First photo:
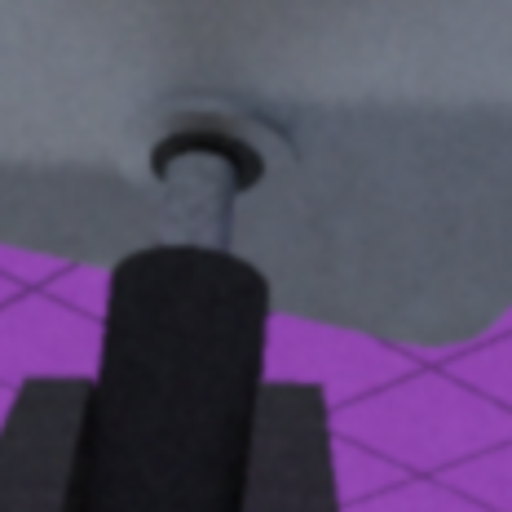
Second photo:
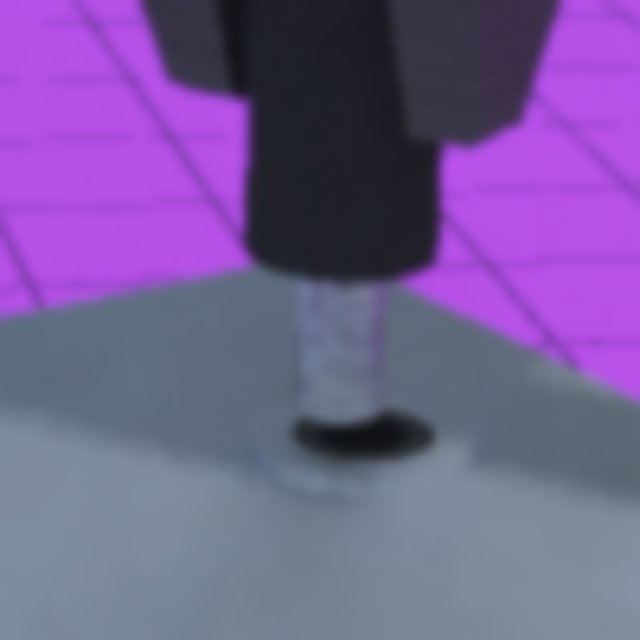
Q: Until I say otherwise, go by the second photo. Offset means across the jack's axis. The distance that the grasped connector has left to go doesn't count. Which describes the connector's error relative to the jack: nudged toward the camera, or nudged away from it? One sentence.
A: It's nudged toward the camera.
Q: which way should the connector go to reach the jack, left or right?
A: right
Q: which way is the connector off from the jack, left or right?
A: left
